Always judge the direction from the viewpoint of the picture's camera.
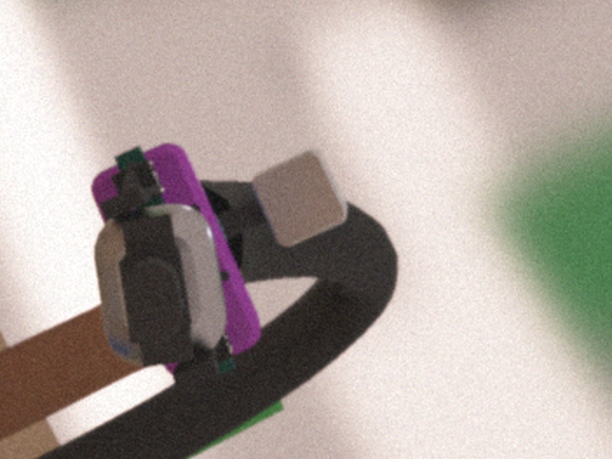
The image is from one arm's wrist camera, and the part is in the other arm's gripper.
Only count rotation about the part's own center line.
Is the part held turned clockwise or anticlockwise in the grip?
clockwise
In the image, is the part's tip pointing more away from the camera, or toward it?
toward
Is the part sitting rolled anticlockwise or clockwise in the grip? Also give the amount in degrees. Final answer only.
clockwise, 14.3°
